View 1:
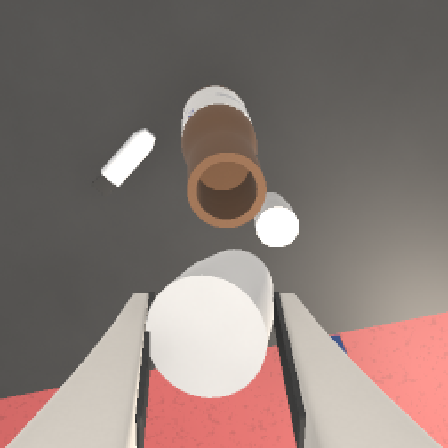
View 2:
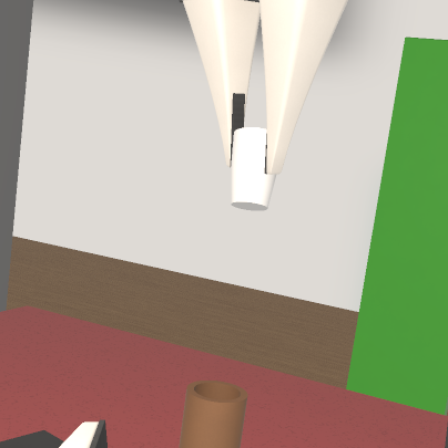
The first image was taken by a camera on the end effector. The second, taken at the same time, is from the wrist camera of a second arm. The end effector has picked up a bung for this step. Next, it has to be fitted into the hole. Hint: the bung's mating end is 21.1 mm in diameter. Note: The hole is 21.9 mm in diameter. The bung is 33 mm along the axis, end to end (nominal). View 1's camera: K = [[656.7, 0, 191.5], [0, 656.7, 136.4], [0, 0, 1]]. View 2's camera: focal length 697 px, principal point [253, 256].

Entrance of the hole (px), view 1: [226, 190]
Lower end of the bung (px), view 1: [236, 285]
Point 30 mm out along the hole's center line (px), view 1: [231, 220]
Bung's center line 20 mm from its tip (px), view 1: [219, 313]
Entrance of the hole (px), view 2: [217, 391]
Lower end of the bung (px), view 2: [249, 206]
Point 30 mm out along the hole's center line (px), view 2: [226, 328]
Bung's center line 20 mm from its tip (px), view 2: [254, 163]
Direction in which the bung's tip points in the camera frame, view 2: [-0.12, 0.98, -0.14]
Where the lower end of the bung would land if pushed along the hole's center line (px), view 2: [224, 387]
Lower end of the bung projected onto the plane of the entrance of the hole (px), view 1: [220, 175]
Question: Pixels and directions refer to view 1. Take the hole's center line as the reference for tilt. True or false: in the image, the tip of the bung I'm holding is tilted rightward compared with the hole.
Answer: True
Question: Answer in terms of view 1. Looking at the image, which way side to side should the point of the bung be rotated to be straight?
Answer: Left
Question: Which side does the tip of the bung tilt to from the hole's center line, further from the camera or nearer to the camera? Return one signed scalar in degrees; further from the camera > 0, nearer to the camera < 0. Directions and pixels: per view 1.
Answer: 12.2
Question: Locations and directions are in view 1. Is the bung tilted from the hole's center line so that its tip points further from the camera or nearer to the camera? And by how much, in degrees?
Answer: 12.2° further
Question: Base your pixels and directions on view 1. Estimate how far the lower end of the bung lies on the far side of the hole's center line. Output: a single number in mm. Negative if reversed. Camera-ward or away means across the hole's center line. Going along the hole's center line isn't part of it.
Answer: -6.0
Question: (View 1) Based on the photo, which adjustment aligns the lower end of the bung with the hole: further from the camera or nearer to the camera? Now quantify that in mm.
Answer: 6.0 mm further
